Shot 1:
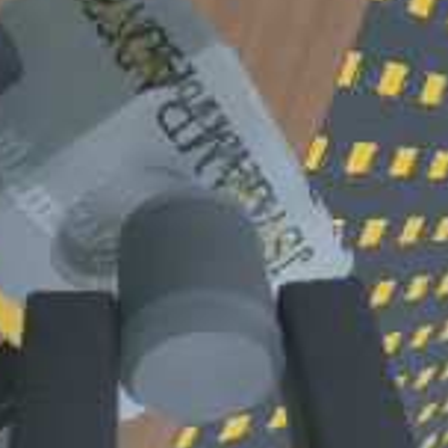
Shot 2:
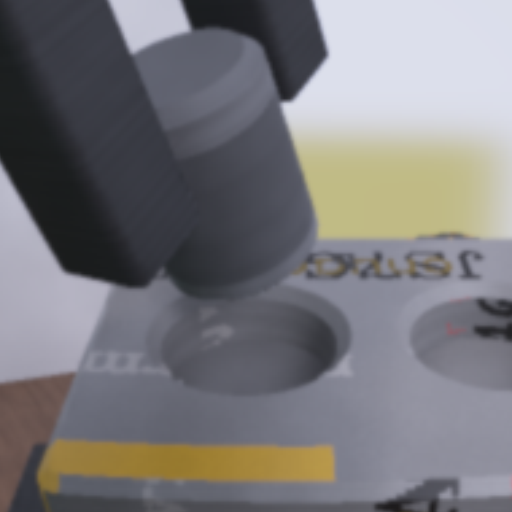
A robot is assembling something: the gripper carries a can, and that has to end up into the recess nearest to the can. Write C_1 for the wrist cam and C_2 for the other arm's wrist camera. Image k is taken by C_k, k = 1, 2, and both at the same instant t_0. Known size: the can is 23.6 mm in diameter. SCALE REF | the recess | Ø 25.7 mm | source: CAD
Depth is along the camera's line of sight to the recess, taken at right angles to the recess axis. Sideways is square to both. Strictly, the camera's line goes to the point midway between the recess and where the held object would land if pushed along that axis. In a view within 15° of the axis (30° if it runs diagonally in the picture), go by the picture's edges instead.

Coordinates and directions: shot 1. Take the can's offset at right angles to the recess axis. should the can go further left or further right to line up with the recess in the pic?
further left

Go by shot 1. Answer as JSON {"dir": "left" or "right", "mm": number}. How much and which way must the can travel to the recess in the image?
{"dir": "left", "mm": 8.5}

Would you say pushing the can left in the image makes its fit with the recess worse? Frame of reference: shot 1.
No

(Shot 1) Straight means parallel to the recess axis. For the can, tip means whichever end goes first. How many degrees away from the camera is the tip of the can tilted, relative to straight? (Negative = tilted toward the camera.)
13.1°

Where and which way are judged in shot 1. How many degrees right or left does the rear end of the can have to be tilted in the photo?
15.8° right.

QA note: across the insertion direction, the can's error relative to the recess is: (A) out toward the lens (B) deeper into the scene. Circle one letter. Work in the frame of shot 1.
A

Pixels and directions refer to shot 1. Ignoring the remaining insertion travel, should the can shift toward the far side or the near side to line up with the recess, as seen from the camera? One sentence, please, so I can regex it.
It should shift toward the far side.

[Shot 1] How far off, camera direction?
2.0 mm too close to the camera.
